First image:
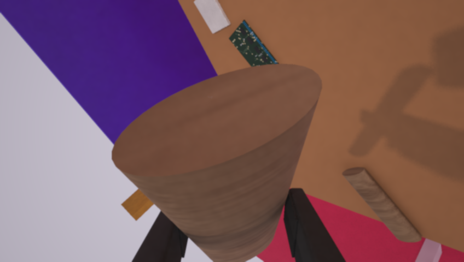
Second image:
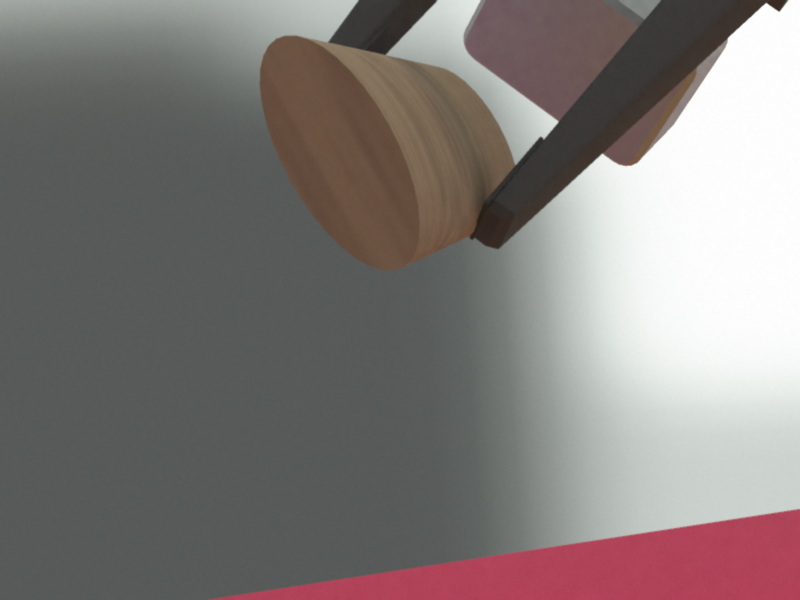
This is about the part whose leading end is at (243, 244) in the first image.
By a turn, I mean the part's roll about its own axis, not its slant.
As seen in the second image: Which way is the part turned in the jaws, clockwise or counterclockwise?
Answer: clockwise
